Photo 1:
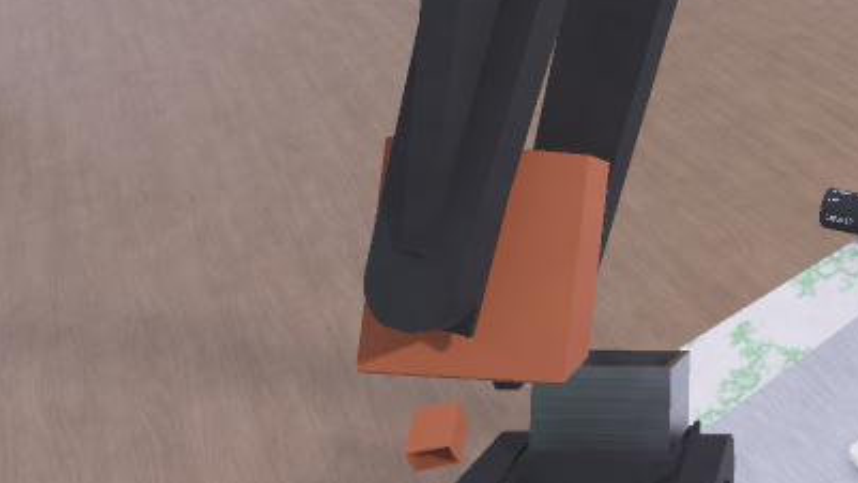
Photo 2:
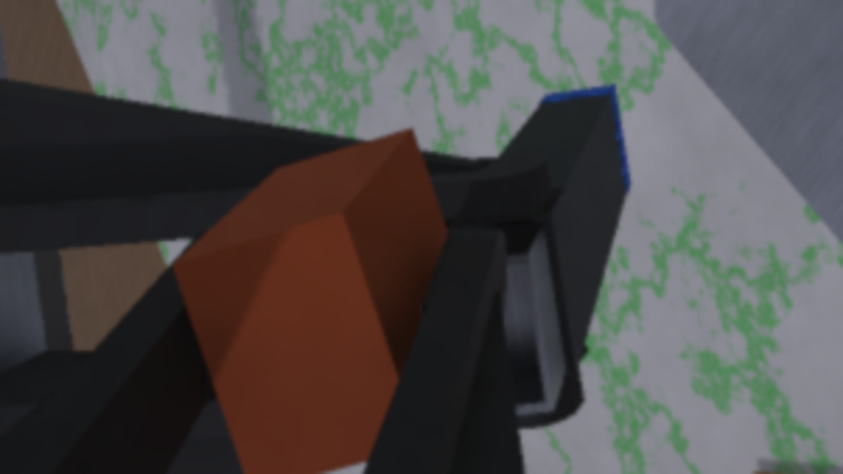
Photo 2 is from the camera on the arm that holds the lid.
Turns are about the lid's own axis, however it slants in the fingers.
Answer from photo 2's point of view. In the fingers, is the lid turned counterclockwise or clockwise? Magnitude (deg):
18 degrees counterclockwise

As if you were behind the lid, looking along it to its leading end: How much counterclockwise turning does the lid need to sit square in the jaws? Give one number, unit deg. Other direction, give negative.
-18

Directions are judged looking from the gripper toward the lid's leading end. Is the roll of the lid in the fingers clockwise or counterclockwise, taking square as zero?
counterclockwise

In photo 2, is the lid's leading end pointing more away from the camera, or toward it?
away
